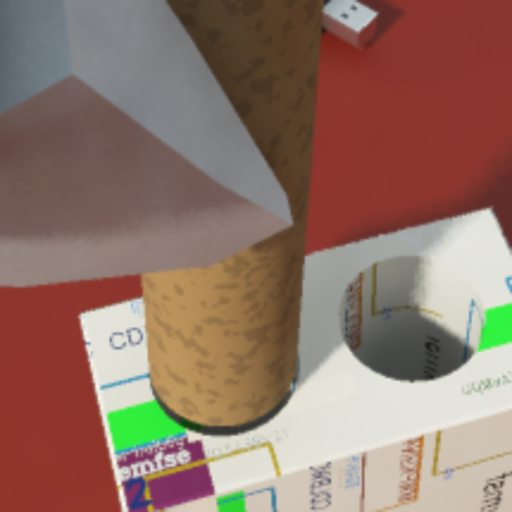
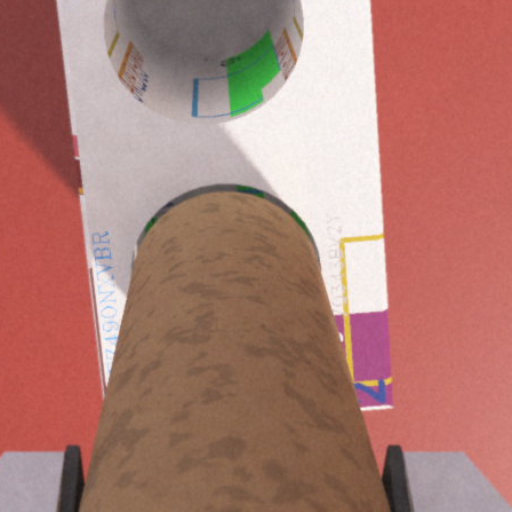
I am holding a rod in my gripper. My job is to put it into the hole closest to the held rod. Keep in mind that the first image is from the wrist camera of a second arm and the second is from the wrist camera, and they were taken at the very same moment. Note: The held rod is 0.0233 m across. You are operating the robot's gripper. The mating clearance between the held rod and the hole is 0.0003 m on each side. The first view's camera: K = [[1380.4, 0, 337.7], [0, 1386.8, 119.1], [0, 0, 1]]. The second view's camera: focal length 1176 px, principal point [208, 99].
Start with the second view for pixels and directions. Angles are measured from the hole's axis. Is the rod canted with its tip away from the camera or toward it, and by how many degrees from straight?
Tip away from the camera, 4°
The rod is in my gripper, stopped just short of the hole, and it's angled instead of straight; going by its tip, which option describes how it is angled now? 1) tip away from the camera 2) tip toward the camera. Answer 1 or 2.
1
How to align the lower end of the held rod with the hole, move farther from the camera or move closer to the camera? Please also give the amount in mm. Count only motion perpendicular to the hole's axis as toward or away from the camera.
0 mm
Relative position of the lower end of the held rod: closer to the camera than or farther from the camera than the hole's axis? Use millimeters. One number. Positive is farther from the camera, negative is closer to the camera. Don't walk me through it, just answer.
0
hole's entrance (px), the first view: [224, 367]
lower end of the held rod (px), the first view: [222, 359]
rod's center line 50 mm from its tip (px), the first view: [222, 156]
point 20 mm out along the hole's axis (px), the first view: [216, 298]
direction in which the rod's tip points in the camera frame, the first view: [-0.06, 0.66, 0.75]
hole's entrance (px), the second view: [226, 275]
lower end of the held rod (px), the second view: [226, 283]
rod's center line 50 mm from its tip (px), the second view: [232, 479]
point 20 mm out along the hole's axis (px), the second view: [228, 343]
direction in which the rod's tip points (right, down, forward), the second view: [0.01, -0.16, 0.99]
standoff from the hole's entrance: 2 mm
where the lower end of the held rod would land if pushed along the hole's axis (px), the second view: [226, 276]
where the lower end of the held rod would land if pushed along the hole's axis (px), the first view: [223, 367]
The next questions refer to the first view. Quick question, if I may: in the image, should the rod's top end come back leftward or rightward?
It should come back 4° leftward.
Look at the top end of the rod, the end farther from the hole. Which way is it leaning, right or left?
Right
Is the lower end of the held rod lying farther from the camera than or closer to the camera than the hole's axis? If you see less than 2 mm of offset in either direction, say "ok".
ok
